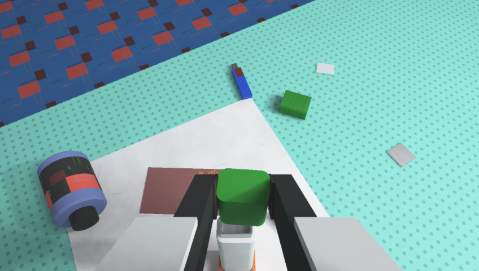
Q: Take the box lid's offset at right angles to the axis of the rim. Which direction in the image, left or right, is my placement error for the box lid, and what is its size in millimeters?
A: Right, 4 mm

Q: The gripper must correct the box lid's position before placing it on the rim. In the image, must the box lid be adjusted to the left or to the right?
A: To the left

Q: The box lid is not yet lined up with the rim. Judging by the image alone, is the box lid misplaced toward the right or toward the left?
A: Toward the right

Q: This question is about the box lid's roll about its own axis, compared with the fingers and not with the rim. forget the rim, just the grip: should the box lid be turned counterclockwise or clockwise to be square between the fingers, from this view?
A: counterclockwise

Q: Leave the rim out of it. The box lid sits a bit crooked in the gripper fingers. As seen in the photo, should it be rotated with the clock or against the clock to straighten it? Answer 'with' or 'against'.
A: against

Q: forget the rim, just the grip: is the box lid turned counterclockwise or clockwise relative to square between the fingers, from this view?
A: clockwise

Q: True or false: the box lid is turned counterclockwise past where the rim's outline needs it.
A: False

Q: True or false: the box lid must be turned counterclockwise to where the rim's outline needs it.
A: True
